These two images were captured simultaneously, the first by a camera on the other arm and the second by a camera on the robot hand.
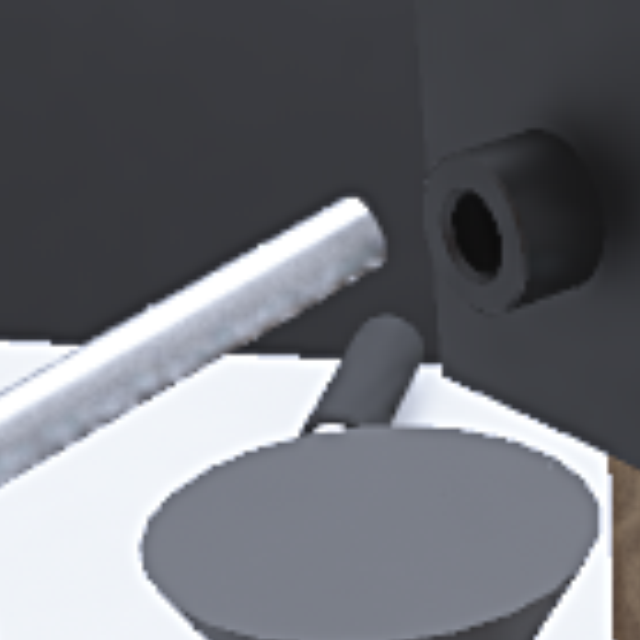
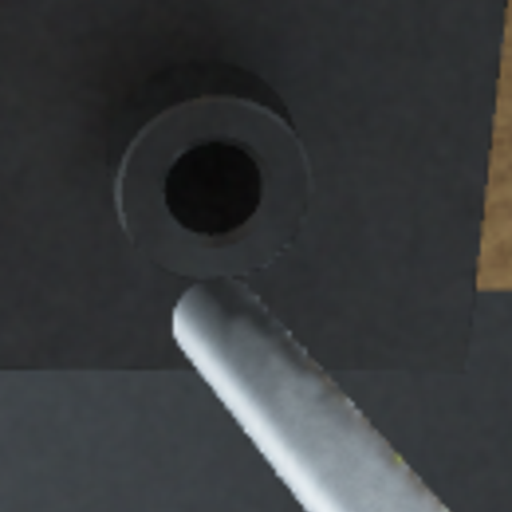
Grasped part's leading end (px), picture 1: (361, 232)
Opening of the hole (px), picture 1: (471, 236)
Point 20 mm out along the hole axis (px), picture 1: (293, 295)
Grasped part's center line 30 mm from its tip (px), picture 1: (97, 383)
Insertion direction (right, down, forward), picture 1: [0.74, -0.37, 0.57]
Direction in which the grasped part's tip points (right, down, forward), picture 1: [0.71, -0.53, 0.47]
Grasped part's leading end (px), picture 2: (216, 318)
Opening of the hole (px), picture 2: (214, 192)
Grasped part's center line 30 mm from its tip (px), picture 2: (355, 486)
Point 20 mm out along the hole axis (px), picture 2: (245, 288)
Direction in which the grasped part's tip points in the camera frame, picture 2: [-0.21, -0.40, 0.89]
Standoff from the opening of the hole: 7 mm
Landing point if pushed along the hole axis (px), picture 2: (206, 285)
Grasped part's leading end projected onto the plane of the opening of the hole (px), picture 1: (419, 213)
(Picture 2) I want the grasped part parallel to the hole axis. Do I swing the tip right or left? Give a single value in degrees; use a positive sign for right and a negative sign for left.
11
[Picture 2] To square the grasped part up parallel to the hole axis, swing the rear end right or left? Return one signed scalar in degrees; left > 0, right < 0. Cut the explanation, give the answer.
11
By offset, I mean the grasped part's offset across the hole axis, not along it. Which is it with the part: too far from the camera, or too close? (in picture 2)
Too far from the camera, 7 mm.
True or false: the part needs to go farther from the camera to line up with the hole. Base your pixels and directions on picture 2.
False
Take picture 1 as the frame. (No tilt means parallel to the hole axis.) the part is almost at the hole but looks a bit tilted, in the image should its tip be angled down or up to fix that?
its tip should be angled down.
